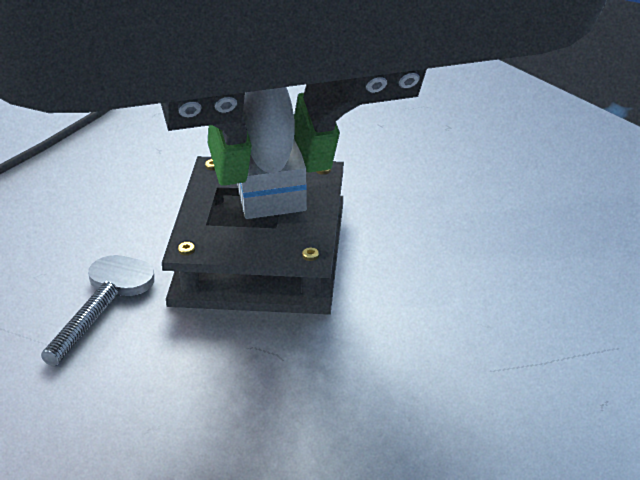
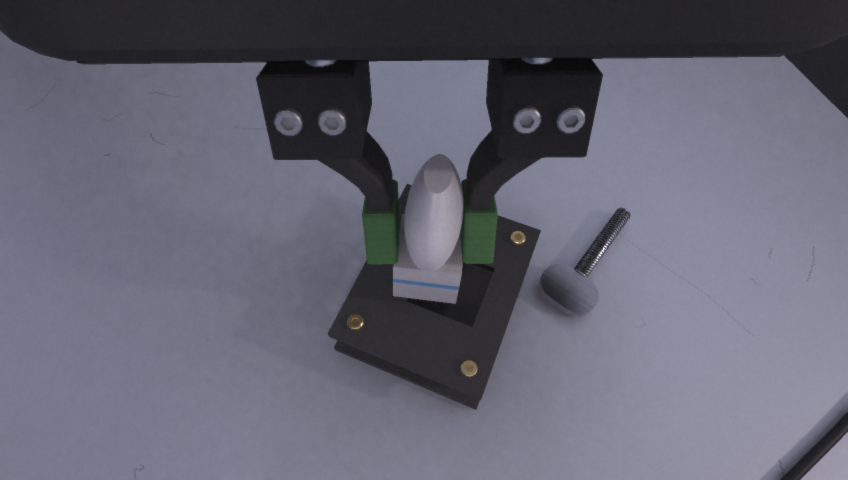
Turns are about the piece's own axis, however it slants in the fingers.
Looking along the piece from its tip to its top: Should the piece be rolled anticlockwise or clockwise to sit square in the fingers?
clockwise
